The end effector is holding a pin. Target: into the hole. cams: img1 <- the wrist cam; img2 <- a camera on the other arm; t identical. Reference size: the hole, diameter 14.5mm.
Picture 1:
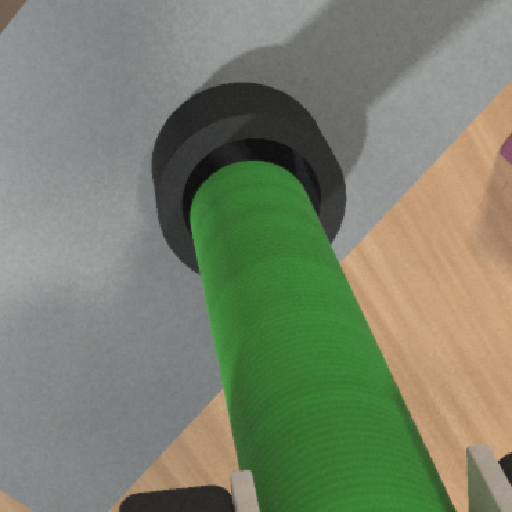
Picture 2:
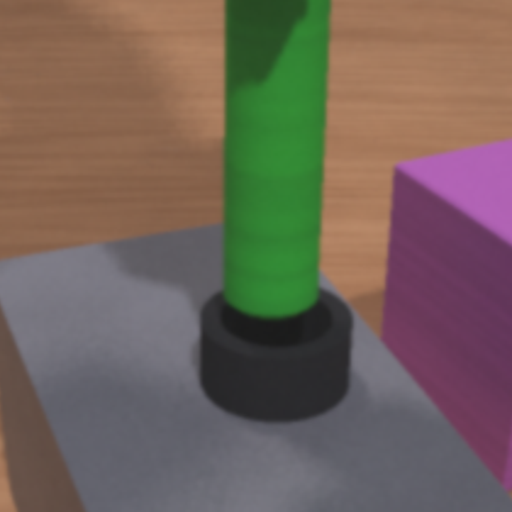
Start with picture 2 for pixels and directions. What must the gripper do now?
It's lined up and straight, so push it straight in.
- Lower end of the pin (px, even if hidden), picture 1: x=248, y=210
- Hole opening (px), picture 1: x=251, y=202
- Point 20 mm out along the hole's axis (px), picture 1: x=287, y=309
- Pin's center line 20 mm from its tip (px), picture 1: x=285, y=323
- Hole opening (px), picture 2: x=276, y=316
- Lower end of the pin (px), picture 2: x=270, y=299
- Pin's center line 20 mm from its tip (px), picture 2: x=274, y=154
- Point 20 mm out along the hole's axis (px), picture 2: x=280, y=174
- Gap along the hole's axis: 3 mm
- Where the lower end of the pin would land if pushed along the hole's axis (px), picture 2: x=270, y=318
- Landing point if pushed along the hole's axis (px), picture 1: x=244, y=198
